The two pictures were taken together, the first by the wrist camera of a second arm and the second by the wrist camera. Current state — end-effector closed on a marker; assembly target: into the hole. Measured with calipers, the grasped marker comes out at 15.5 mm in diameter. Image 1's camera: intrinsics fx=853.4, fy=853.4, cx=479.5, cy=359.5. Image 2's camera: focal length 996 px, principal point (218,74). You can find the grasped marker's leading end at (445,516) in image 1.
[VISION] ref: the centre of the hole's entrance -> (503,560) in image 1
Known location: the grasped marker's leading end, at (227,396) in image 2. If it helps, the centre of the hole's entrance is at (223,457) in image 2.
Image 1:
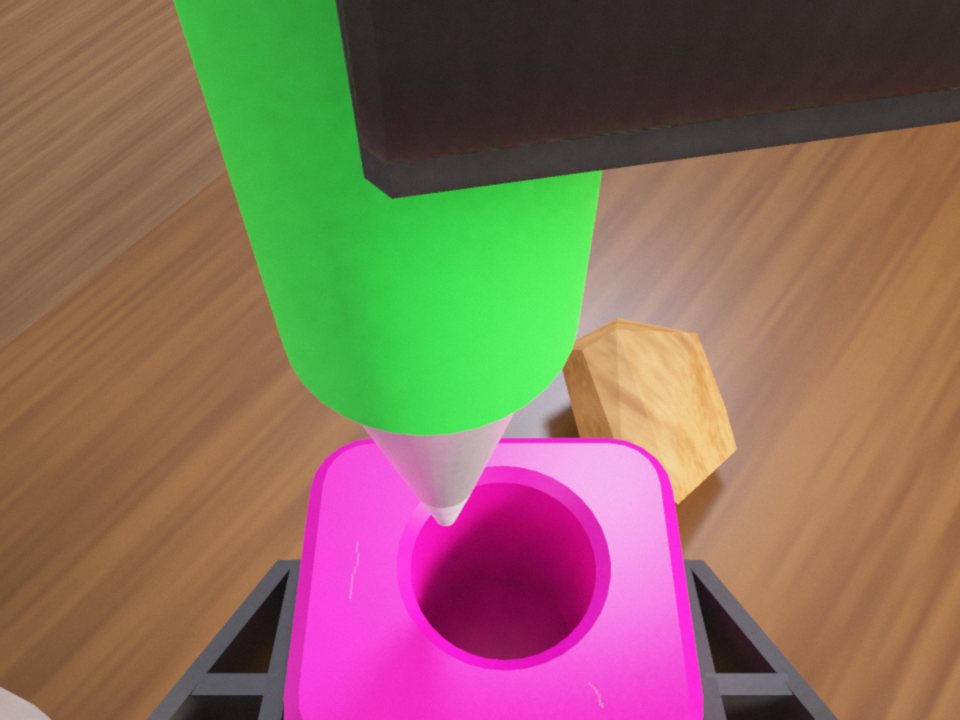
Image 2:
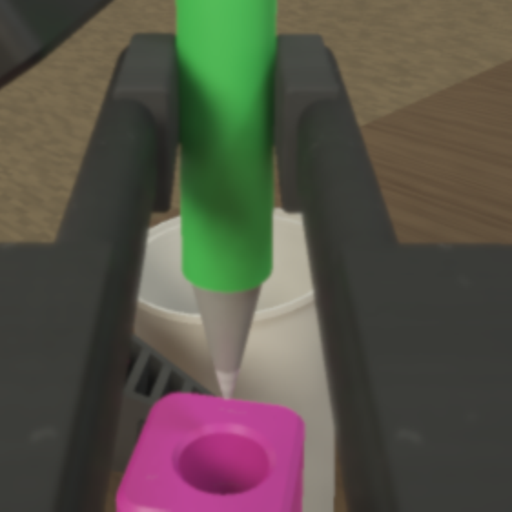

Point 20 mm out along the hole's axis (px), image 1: (510,444)
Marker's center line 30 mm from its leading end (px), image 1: (425,251)
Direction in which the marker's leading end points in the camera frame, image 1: [0.00, 0.58, 0.82]
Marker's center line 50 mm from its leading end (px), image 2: (226,134)
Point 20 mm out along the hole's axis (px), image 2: (224,360)
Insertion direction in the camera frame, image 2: [0.00, 0.95, 0.32]
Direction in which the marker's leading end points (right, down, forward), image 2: [0.01, 0.95, 0.32]
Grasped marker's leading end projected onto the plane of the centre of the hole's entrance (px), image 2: (227,439)
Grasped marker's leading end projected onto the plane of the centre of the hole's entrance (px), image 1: (449,563)
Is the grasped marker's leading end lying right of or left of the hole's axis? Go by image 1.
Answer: Left
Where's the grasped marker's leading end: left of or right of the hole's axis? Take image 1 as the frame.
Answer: Left
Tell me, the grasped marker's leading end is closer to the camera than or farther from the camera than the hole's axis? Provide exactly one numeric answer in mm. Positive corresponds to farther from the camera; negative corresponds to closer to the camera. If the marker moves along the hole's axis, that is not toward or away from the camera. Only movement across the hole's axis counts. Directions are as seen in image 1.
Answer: 0
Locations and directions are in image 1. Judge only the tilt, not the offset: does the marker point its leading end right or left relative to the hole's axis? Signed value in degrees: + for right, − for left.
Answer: 0
